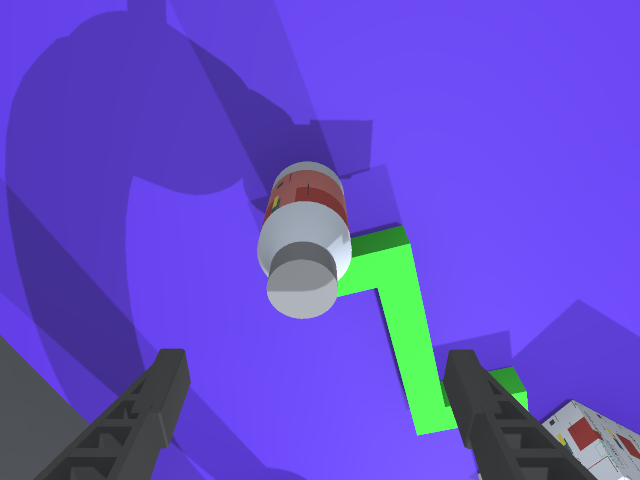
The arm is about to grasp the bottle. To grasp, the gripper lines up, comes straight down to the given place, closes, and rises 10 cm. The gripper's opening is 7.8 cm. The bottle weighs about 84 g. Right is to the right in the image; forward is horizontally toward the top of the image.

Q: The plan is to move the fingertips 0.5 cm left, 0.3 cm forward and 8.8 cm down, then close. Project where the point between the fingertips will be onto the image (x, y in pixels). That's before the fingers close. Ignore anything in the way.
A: (307, 227)

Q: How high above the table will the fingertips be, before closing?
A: 5.1 cm

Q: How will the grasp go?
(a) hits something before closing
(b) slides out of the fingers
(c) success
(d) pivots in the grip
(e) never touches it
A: c
